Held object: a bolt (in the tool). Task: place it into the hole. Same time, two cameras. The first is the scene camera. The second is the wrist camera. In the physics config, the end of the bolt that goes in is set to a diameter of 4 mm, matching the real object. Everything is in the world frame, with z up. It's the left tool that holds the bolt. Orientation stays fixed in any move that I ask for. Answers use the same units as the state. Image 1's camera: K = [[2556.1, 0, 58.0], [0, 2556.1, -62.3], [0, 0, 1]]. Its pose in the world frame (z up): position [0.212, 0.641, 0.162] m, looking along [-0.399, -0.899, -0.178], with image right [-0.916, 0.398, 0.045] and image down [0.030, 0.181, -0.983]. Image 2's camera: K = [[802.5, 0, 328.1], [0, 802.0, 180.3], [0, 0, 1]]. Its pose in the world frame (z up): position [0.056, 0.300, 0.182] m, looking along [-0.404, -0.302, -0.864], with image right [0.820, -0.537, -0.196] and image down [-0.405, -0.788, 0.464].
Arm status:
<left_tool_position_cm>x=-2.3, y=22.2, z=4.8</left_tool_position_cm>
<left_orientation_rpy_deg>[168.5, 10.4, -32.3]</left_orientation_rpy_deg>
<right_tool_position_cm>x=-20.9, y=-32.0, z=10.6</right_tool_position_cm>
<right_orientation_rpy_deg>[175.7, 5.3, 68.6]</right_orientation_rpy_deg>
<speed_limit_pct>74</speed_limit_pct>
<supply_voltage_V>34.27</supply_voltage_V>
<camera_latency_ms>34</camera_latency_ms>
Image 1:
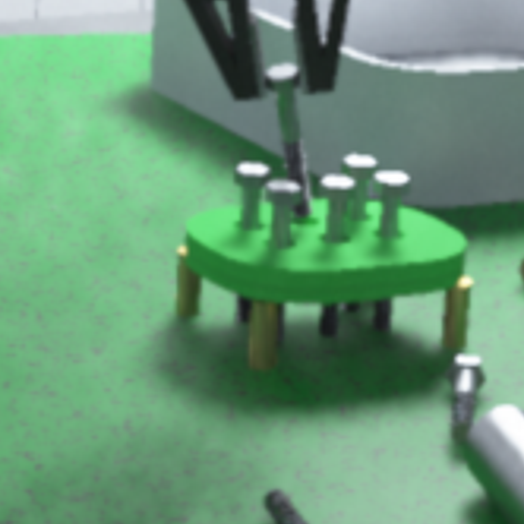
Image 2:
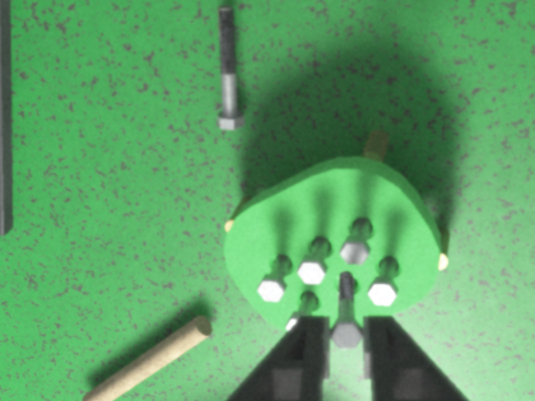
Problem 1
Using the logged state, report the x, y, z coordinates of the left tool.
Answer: x=-2.3, y=22.2, z=4.8

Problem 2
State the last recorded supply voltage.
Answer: 34.27 V

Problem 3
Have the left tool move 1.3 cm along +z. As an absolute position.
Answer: x=-2.3, y=22.2, z=6.1
